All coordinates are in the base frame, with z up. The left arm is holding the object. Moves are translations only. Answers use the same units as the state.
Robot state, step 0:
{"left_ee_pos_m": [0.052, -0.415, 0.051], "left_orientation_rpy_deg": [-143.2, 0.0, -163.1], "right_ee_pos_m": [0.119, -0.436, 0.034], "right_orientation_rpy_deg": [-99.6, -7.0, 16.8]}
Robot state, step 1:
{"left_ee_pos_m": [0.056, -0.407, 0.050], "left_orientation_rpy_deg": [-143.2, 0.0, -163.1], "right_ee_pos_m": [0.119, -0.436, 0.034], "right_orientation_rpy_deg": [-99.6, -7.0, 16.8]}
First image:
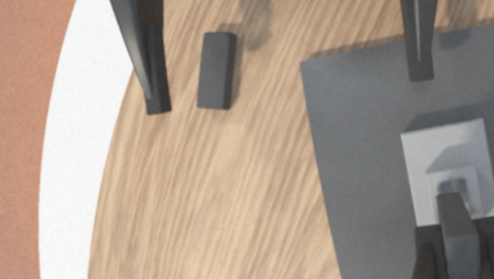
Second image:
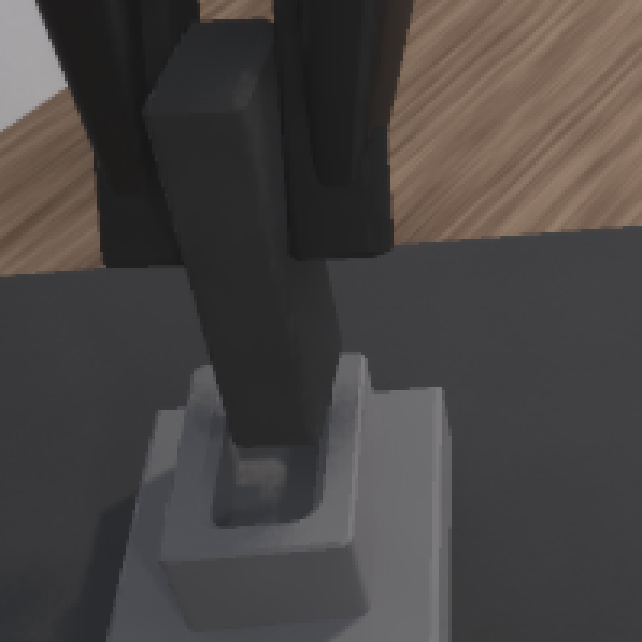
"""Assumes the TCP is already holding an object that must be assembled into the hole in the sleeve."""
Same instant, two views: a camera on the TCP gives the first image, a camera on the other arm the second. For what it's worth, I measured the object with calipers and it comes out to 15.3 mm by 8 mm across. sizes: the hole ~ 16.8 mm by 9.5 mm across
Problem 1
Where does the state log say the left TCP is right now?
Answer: [0.056, -0.407, 0.050]
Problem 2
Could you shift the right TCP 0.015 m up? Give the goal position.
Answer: [0.119, -0.436, 0.049]
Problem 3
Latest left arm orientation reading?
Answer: [-143.2, 0.0, -163.1]
